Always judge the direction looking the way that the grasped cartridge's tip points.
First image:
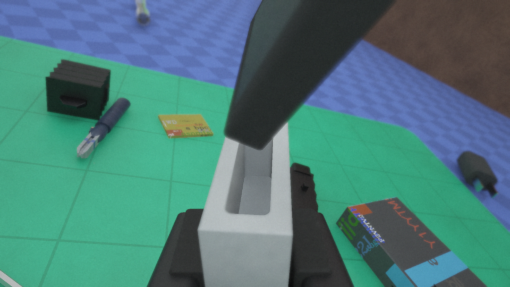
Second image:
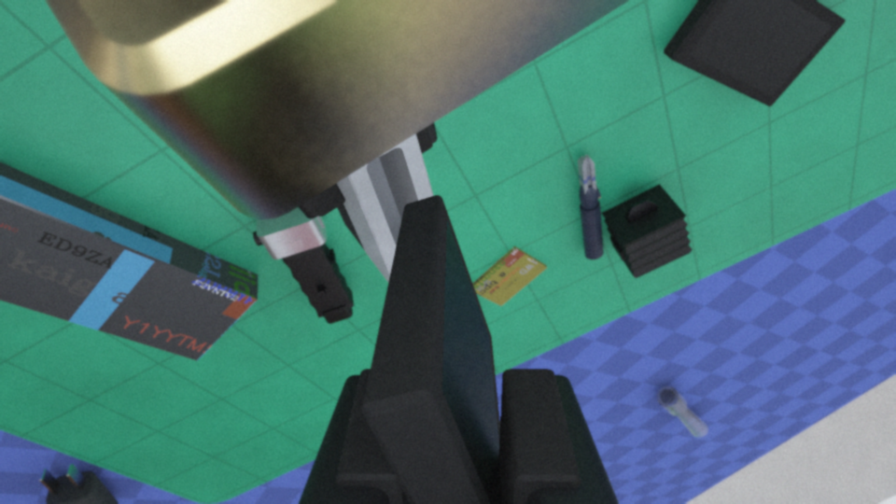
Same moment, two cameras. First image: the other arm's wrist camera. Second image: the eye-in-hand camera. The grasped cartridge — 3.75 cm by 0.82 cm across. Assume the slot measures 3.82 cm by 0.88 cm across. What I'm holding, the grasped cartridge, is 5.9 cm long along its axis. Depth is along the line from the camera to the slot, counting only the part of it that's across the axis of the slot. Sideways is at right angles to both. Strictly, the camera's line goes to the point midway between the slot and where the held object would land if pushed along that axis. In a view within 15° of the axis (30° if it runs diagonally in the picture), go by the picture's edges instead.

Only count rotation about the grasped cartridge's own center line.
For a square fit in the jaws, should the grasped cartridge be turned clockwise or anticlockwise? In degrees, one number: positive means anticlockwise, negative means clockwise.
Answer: -17
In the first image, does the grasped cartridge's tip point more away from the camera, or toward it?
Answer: away
